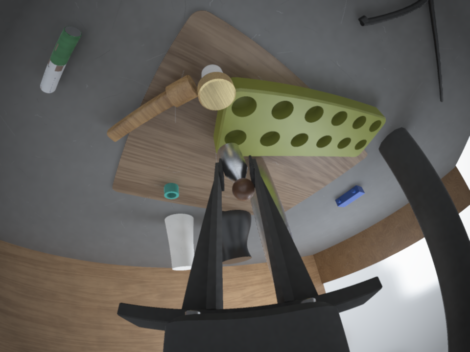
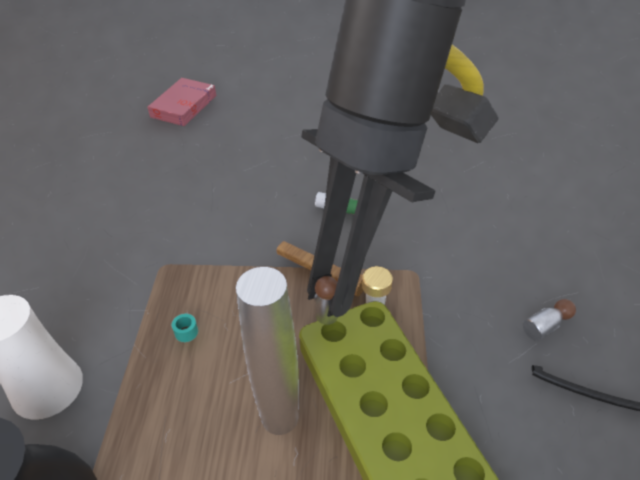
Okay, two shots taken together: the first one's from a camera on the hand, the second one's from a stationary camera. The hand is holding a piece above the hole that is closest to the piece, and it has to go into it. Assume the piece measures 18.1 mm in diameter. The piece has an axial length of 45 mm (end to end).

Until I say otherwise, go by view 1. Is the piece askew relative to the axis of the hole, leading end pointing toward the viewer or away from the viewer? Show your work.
If it were straight, the piece would be seen about 48° from end-on
It's seen about 54° from end-on
Its tail end leans 54 - 48 = 6° away from the viewer, so its leading end points toward the viewer
Answer: toward
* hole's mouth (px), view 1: (235, 138)
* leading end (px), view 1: (228, 150)
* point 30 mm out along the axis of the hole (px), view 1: (243, 165)
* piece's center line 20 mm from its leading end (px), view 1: (235, 170)
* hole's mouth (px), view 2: (333, 331)
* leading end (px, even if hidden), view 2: (327, 313)
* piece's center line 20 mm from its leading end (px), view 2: (326, 300)
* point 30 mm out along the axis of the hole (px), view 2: (333, 306)
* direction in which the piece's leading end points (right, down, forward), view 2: [0.01, 0.58, 0.81]
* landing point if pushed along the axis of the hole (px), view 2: (327, 323)
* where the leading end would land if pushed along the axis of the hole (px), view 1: (225, 139)
